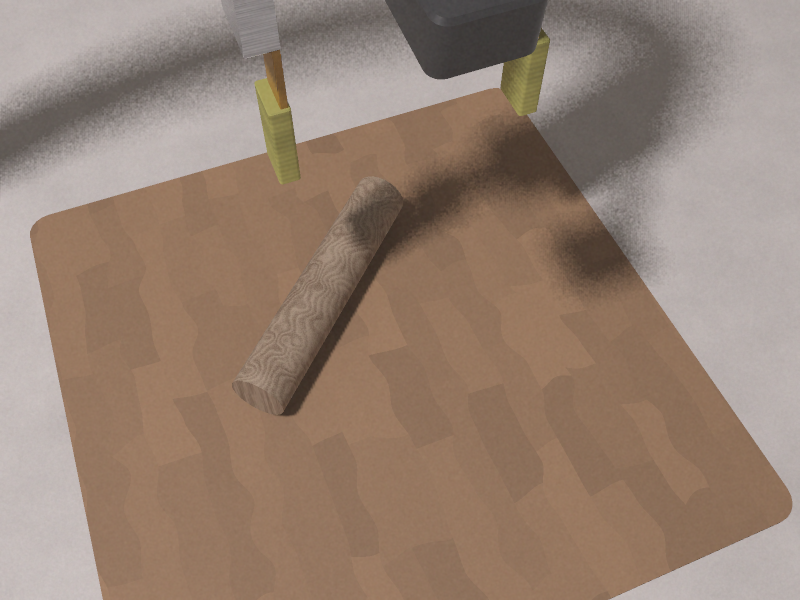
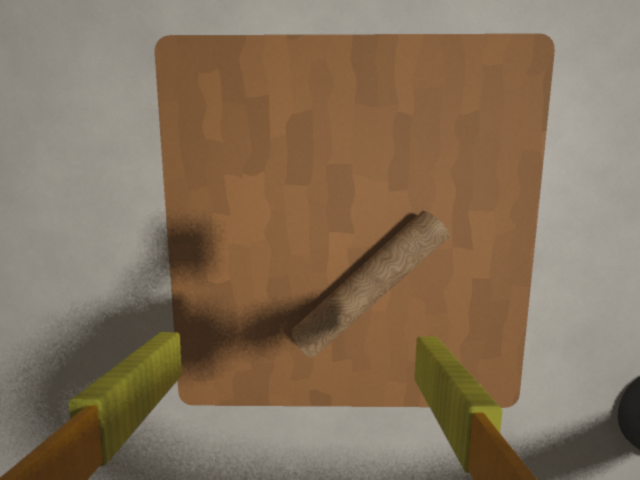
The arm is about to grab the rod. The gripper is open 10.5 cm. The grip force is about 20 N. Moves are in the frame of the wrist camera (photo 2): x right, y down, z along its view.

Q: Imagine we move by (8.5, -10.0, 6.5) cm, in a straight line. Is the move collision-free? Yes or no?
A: Yes

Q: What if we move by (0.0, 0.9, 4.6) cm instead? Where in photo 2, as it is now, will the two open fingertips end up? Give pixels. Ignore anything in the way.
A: (221, 335) and (387, 338)

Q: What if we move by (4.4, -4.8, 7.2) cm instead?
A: (294, 244) and (438, 246)

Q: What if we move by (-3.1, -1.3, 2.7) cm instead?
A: (153, 308) and (341, 311)

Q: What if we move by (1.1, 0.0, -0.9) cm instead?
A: (196, 363) and (449, 368)
